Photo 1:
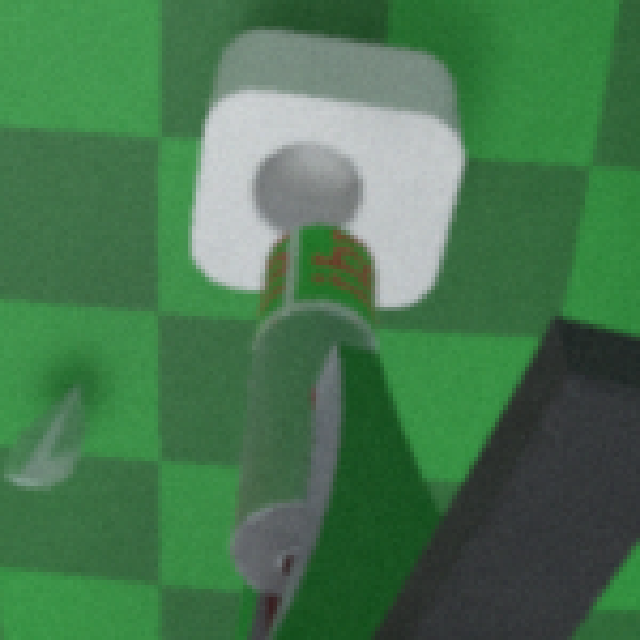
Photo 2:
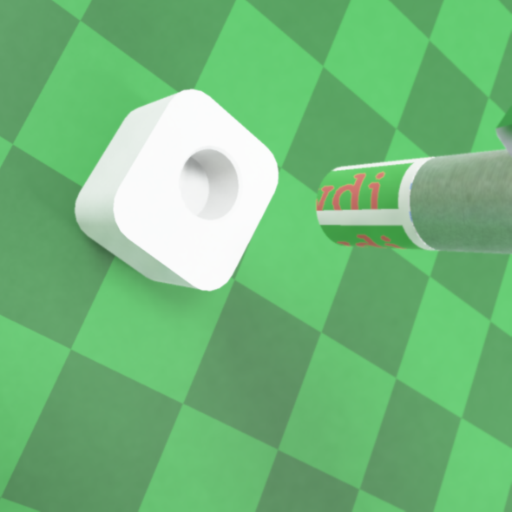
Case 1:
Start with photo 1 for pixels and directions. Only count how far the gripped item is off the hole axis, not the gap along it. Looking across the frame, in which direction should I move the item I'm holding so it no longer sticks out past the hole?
To the left.
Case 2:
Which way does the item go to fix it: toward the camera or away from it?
Away from the camera, 8 mm.
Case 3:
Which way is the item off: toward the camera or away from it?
Toward the camera, 8 mm.
